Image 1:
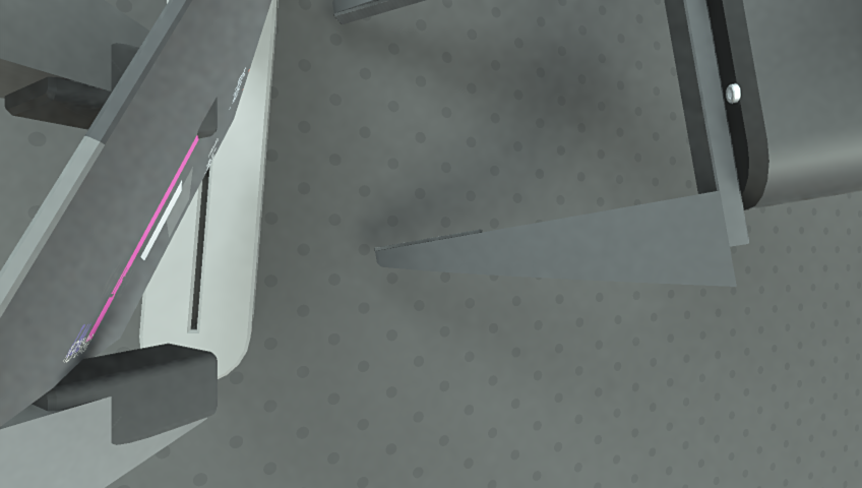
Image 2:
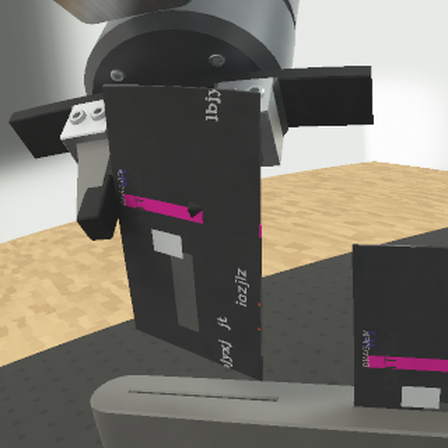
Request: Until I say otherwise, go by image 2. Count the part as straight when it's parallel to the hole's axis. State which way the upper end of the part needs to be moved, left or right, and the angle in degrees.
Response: Left, 2.5 degrees
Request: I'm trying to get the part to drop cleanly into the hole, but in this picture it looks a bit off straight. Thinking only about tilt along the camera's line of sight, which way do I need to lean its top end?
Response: Away from the camera
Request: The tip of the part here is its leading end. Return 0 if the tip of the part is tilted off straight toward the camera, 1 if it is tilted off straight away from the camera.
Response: 1
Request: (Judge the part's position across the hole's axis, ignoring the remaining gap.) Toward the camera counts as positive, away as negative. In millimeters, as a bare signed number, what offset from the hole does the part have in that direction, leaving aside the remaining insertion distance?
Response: -2.5
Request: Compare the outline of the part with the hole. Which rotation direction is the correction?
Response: Counterclockwise
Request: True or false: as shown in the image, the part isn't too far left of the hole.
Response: True
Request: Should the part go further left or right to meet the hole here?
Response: left
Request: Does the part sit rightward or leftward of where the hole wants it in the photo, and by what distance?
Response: Rightward, 1.3 mm
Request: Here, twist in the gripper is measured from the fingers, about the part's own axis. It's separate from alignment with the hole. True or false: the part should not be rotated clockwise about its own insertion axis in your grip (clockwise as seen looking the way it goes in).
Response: True
